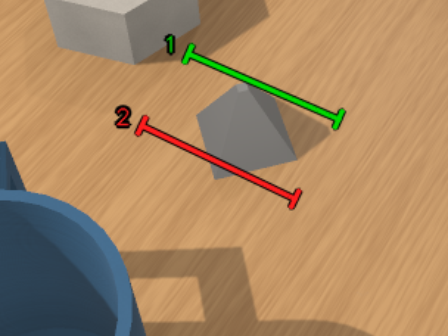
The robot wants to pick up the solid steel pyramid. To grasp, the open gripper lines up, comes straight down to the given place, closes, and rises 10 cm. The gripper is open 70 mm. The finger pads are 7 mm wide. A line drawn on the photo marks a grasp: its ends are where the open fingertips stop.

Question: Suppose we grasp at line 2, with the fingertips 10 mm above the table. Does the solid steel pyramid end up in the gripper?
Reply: No.
